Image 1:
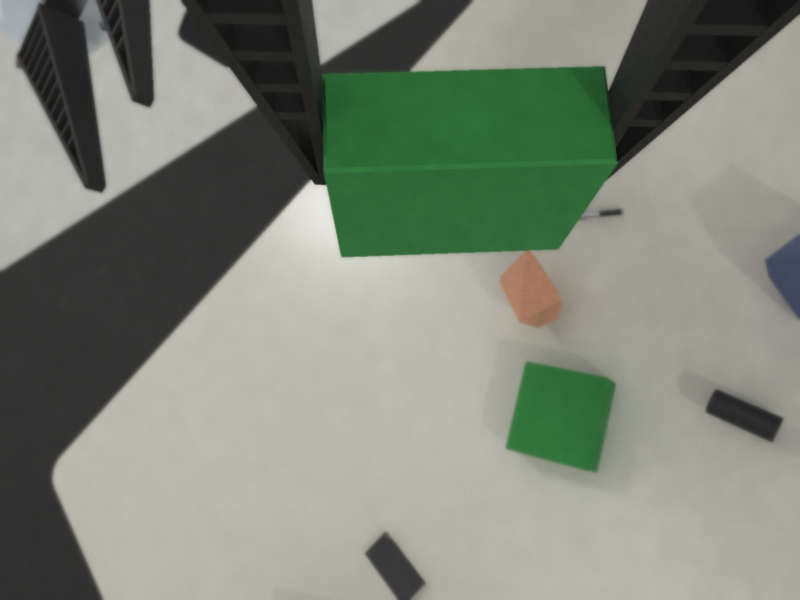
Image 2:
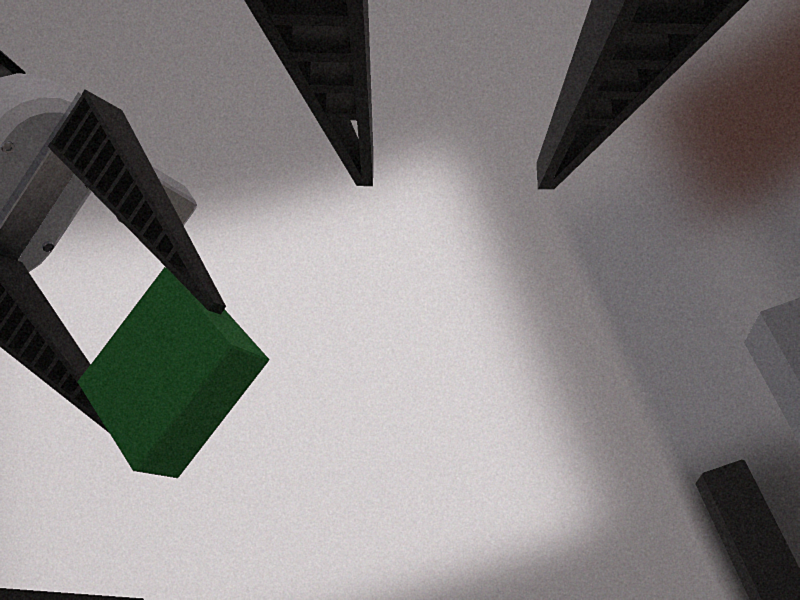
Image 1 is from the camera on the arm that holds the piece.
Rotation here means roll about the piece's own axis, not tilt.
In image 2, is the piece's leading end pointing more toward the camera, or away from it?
Toward
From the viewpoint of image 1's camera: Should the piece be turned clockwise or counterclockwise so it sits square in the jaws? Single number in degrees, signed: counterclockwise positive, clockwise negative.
-3
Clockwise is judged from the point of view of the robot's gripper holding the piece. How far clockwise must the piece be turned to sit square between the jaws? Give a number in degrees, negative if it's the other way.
3
